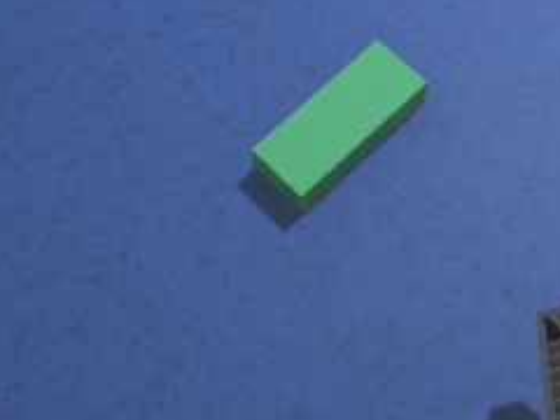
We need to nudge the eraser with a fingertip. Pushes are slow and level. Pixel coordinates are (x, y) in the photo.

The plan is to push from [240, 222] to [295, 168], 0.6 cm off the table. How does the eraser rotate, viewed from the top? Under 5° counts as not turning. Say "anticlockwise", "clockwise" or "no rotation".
no rotation
